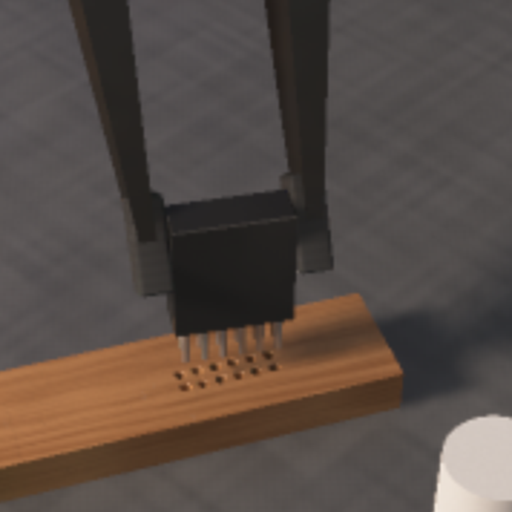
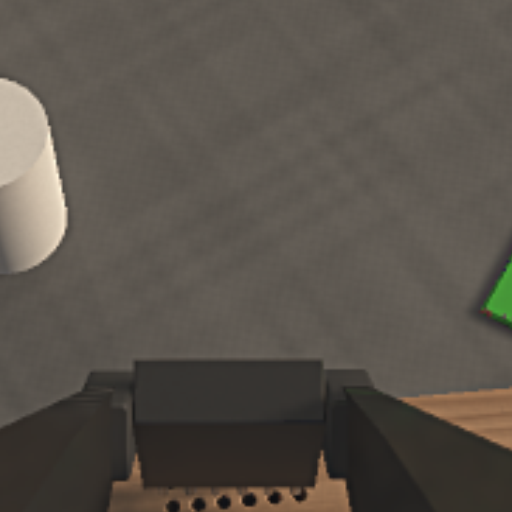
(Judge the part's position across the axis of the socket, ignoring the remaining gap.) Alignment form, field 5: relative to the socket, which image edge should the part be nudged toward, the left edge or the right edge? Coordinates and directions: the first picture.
Left edge

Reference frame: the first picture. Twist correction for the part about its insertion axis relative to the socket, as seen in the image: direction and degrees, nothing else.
counterclockwise 5°

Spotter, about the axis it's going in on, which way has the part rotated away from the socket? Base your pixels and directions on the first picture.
Clockwise

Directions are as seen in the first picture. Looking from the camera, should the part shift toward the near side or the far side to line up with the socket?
Near side
